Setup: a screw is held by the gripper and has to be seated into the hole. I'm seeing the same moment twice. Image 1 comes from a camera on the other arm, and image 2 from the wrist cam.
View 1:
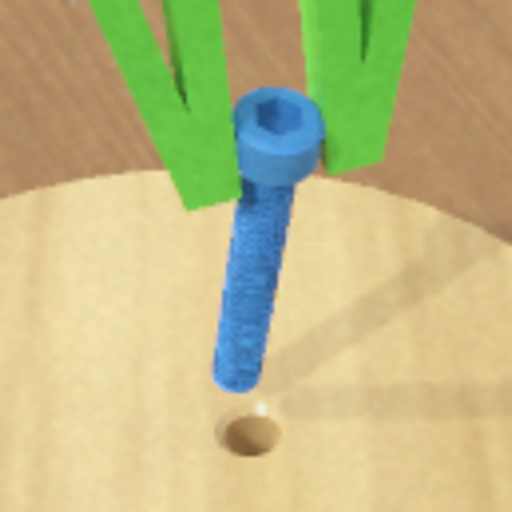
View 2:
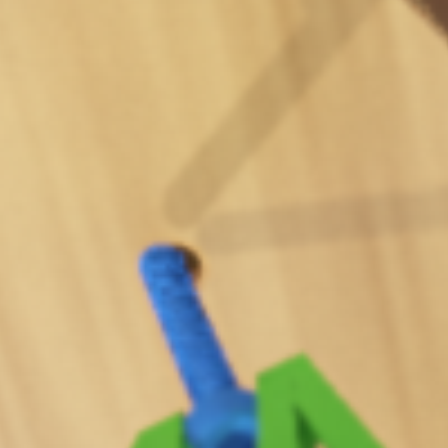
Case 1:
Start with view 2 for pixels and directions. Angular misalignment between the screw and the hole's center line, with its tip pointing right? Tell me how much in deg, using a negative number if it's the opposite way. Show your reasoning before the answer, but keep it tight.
Tip at [159, 262]
30 mm back along its center line: [222, 411]
If it were straight, that would be at [146, 379]
The difference has a component of 78.8 px right
At about 10.97 px/mm, that's 78.8 / 10.97 = 7.2 mm
Its tail end leans asin(7.2 / 30) = 14° that way, so its tip points left
Final answer: -14
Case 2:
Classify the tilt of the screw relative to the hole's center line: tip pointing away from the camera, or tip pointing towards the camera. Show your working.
Tip at [159, 262]
30 mm back along its center line: [222, 411]
If it were straight, that would be at [146, 379]
The difference has a component of 29.8 px away from the camera
At about 9.88 px/mm, that's 29.8 / 9.88 = 3.0 mm
Its tail end leans asin(3.0 / 30) = 6° that way, so its tip points towards the camera
Final answer: Towards
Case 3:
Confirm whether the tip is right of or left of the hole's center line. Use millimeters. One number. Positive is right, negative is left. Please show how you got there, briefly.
Tip at [159, 262], hole at [177, 271]
Gap along the axis ≈ 4.7 mm
Pushed straight in, it lands at [161, 247]
Its miss has a component of 17.9 px left
Scale that way ≈ 8.9 px/mm
Offset = 17.9 / 8.9 = 2.0 mm
Final answer: -2.0
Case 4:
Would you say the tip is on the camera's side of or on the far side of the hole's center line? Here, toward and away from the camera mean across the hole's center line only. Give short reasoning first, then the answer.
View 2: tip at [159, 262], hole at [177, 271]
View 1: tip at [235, 375], hole at [251, 429]
Let g be the gap along the axis, d the offset away from view 2's camera, and s the offset to the right in view 2
s ≈ -2.0 mm
In view 2 it looks -0.8 mm out along the axis: 0.36 g + 0.93 d + 0.02 s = -0.8
In view 1 it looks 5.6 mm out along the axis: 0.7 g - 0.66 d - 0.28 s = 5.6
Solving: g = 4.7 mm, d = -2.6 mm
Final answer: Camera's side
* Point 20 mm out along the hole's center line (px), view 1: [230, 278]
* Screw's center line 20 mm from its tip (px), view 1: [257, 244]
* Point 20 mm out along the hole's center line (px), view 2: [171, 342]
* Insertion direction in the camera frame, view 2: [0.00, -0.44, 0.90]
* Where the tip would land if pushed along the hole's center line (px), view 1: [240, 408]
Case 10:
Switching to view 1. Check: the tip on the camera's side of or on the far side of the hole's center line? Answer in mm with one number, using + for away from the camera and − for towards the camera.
3.2
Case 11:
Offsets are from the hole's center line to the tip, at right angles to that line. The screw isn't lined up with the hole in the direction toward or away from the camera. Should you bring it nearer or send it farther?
Nearer
